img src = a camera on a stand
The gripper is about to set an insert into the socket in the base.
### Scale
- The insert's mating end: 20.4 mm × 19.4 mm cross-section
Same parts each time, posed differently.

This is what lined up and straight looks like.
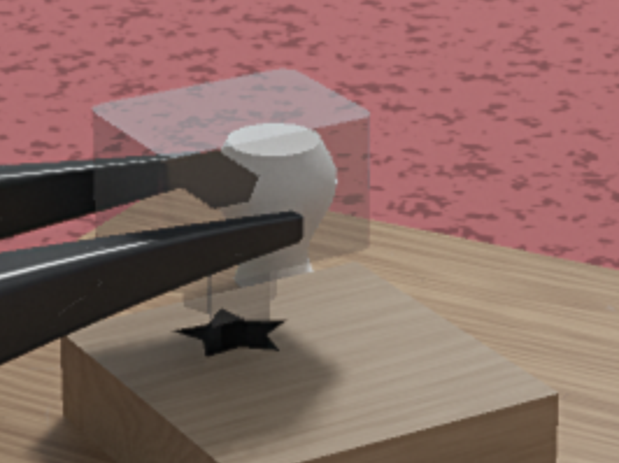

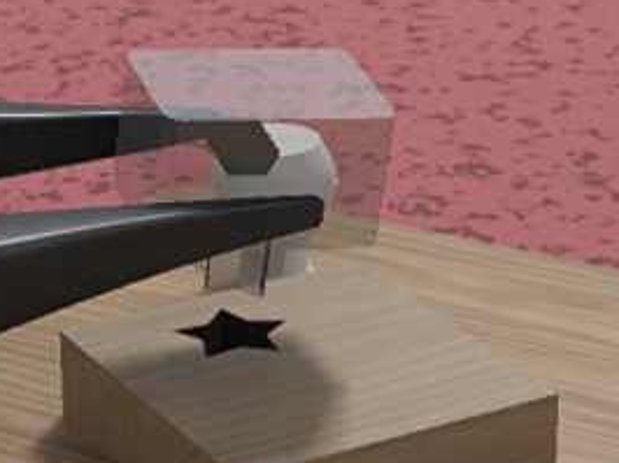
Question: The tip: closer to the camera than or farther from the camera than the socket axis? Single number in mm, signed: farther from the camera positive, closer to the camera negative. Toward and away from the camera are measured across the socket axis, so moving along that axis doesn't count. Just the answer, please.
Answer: +1
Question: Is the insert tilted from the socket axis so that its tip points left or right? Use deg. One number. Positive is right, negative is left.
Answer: -7.2
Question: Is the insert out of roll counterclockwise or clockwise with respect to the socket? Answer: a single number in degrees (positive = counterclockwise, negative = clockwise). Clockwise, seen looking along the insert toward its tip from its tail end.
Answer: -12.6
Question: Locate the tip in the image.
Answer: [234, 276]
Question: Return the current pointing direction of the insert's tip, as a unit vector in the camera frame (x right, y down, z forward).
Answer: [-0.11, 0.90, 0.41]
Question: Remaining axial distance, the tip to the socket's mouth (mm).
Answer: 13 mm

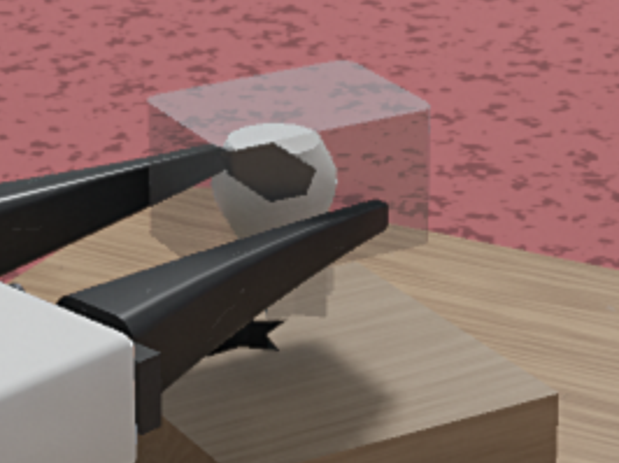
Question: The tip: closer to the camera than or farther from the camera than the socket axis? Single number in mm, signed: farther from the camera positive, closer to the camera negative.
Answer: -8
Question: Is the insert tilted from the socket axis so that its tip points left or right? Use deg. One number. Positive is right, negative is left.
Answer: 0.0
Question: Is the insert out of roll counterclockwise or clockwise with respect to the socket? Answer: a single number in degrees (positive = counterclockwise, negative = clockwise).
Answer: -0.8
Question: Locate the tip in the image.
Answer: [288, 304]
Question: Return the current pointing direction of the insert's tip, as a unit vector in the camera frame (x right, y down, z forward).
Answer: [0.02, 0.93, 0.36]
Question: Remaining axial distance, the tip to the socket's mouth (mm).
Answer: 10 mm

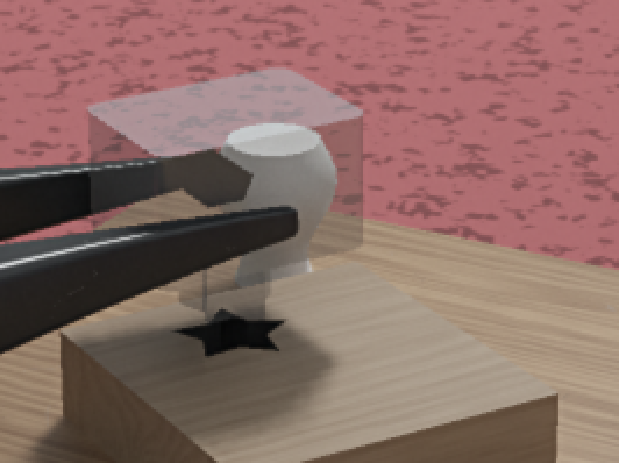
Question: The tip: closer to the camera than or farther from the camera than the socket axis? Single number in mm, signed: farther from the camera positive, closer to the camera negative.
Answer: +5
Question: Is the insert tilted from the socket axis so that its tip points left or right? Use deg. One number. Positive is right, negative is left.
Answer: +0.2
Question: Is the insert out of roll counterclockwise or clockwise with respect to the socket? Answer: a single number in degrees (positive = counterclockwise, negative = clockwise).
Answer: 0.0
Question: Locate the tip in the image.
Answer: [228, 306]
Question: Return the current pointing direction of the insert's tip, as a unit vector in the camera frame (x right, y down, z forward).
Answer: [0.02, 0.93, 0.36]
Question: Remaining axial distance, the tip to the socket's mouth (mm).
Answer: 4 mm

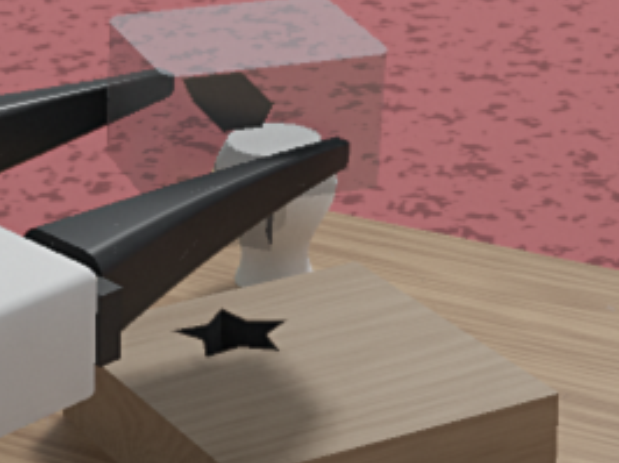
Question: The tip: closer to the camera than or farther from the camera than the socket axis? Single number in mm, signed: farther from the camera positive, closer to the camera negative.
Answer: 0
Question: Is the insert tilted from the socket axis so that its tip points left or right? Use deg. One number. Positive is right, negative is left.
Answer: -3.0
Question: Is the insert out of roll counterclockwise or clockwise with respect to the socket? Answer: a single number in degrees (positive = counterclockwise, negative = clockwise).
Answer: -7.2
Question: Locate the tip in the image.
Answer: [238, 234]
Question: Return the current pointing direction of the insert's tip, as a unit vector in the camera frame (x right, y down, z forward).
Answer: [-0.04, 0.92, 0.40]
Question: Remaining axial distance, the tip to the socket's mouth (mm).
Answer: 23 mm

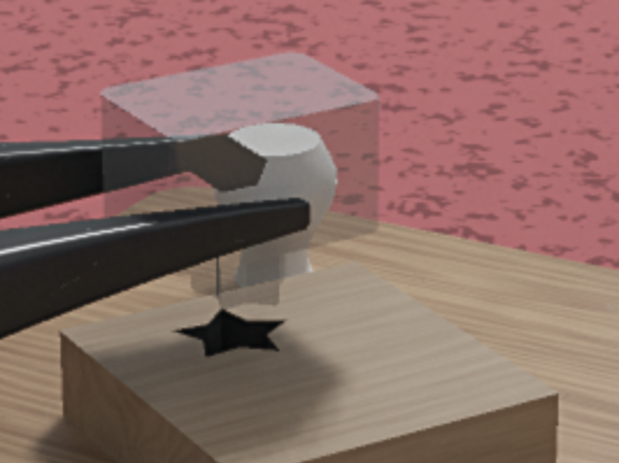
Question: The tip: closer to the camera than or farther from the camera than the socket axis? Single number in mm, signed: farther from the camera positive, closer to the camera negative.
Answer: +1
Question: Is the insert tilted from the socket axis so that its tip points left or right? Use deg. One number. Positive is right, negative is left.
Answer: 0.0
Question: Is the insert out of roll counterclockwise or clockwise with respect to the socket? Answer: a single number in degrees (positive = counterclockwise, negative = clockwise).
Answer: +0.4
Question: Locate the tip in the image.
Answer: [241, 292]
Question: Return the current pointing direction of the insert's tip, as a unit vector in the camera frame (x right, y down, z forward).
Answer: [0.02, 0.93, 0.36]
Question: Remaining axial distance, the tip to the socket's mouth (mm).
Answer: 9 mm

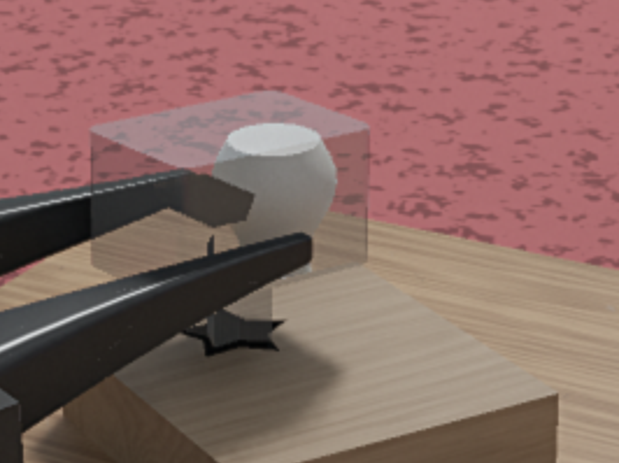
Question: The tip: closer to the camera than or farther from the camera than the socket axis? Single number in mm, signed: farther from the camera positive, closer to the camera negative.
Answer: -6
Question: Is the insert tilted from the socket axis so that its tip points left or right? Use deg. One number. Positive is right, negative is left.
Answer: -0.6
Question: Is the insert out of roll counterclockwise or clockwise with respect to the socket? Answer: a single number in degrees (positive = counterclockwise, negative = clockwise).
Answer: +7.5
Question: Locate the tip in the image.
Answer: [229, 330]
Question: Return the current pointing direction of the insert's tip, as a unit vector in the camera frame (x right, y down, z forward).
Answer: [0.00, 0.95, 0.30]
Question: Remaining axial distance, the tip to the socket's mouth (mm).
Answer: 3 mm

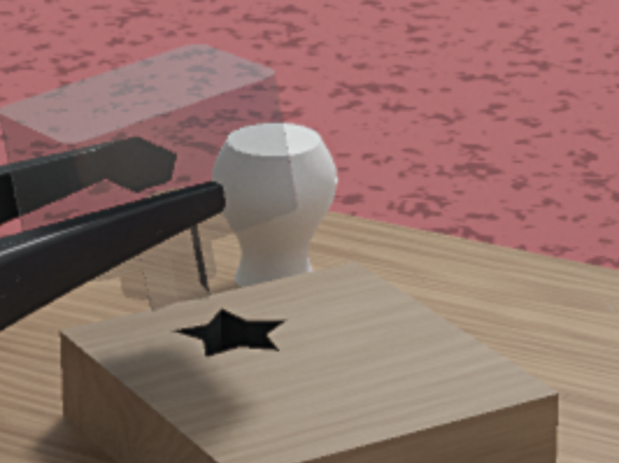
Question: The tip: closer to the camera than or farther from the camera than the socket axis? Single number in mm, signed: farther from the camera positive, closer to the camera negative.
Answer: -7
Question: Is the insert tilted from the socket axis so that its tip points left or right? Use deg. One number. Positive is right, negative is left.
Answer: +8.8
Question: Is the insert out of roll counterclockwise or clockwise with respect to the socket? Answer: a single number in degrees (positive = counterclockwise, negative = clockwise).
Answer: +1.3
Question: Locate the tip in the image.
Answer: [173, 292]
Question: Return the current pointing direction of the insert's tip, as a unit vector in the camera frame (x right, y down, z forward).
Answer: [0.17, 0.93, 0.33]
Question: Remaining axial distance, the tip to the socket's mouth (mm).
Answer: 13 mm
